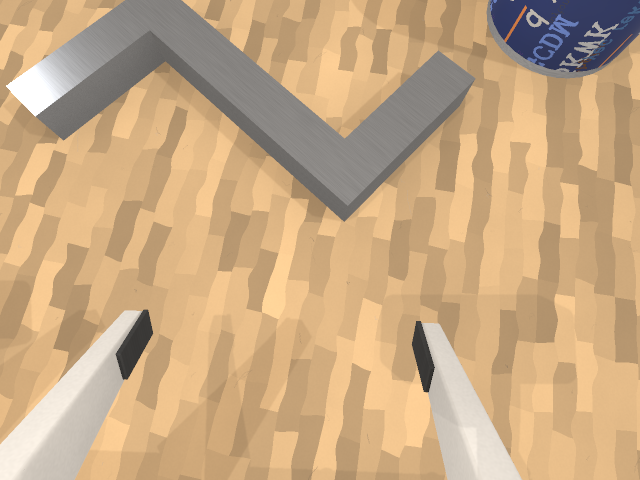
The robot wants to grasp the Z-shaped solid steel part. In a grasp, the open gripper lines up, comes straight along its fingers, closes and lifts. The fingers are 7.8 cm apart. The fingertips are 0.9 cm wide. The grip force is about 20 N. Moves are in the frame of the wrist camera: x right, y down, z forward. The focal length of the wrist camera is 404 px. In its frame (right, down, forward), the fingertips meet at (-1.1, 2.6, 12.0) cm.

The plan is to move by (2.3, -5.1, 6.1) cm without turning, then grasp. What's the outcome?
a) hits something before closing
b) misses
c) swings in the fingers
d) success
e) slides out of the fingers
e

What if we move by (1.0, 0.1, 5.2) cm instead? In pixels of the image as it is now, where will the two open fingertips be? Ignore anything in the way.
(224, 298) and (407, 305)

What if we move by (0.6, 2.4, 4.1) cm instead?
(208, 361) and (404, 370)
